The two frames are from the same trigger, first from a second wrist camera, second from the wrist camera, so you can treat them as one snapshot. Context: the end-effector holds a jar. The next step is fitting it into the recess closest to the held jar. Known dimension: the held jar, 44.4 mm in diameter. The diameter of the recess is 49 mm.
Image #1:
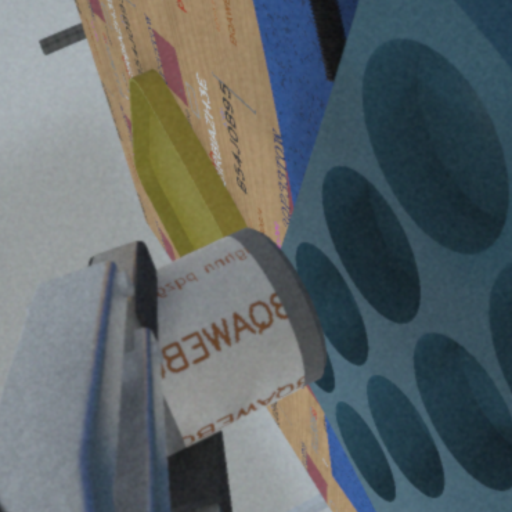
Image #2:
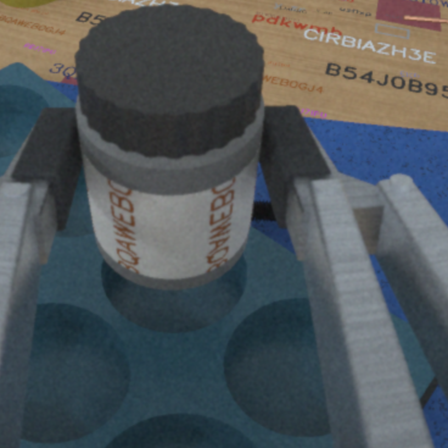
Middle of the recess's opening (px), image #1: (368, 246)
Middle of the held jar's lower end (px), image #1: (286, 301)
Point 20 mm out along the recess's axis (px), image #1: (308, 275)
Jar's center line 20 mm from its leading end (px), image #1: (220, 334)
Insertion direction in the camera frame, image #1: [0.89, -0.44, 0.08]
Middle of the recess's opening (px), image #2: (174, 269)
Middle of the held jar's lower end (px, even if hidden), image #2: (171, 229)
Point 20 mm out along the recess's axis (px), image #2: (173, 234)
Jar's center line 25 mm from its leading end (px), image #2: (170, 172)
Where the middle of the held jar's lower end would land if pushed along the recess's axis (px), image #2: (172, 284)
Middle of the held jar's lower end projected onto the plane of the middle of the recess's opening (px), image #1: (380, 254)

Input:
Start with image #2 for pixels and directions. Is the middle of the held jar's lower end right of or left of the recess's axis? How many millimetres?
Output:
Left, 1 mm

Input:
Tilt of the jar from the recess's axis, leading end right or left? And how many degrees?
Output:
0 degrees

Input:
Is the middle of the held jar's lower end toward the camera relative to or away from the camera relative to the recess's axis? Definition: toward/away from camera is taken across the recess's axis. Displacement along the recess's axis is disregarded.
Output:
Toward

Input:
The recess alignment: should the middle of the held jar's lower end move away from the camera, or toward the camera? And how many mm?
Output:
Away, 6 mm
